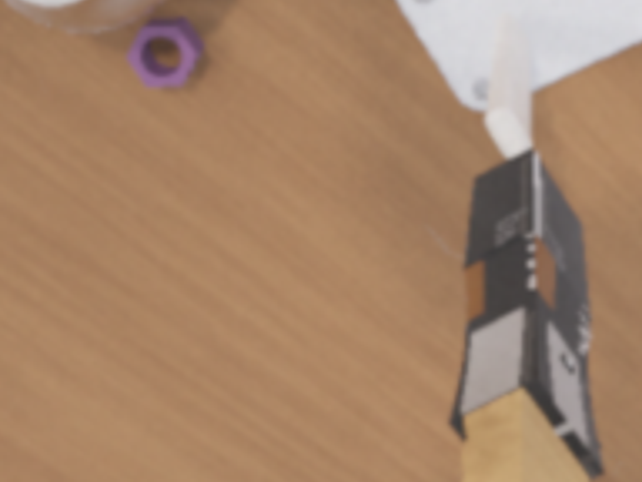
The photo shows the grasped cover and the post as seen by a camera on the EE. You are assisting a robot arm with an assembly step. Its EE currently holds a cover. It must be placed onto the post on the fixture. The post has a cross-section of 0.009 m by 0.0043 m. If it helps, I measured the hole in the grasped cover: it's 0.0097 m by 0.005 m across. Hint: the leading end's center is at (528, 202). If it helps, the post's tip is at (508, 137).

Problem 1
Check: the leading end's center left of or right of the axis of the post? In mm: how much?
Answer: Right, 3 mm

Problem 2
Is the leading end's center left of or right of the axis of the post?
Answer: Right

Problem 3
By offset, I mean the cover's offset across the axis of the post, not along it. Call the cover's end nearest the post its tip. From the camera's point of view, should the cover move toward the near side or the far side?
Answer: Toward the near side.

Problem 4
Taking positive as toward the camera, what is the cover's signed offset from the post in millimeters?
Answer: -1 mm
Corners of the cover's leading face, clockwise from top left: (471, 178), (531, 145), (584, 226), (525, 256)
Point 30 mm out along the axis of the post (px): (505, 226)
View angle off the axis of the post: 21.6 deg
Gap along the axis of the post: 20 mm
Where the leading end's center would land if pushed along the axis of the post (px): (527, 146)
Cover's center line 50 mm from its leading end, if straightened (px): (530, 434)
